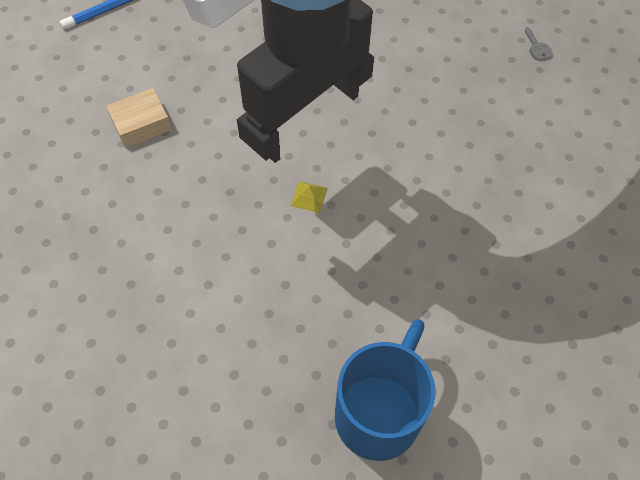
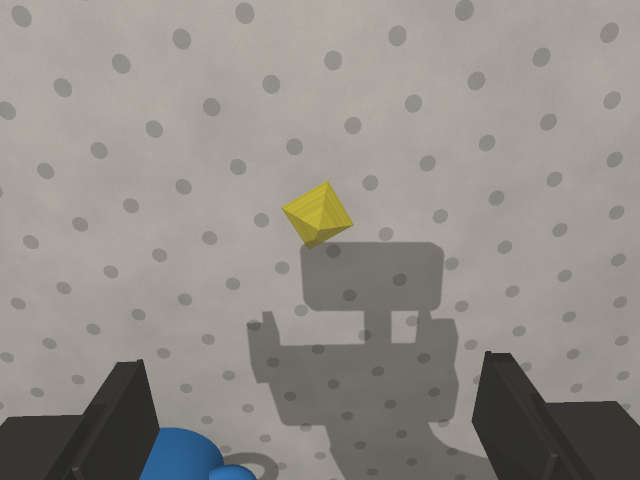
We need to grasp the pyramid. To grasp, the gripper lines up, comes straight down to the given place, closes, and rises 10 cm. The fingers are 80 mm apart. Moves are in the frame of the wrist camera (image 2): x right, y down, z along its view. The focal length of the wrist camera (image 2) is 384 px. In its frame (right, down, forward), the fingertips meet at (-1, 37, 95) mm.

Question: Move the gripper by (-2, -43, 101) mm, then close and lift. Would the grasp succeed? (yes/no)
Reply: no
